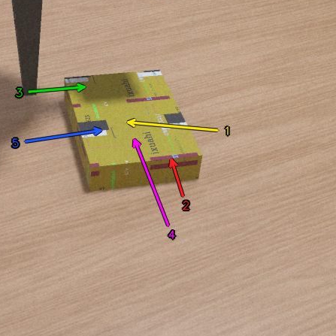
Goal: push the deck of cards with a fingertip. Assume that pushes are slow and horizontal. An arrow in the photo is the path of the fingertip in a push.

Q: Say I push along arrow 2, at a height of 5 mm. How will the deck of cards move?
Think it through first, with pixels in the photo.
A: The push goes from [182, 195] to [171, 159].
In the photo, it goes mostly up.
The center of mass is at [127, 125]. Projected to the push's height, it's at [127, 131].
The push's line passes right of the center of mass.
Pushing up, right of the center of mass, turns it counterclockwise.
Answer: It slides, and turns counterclockwise by about 10° (seen from above).
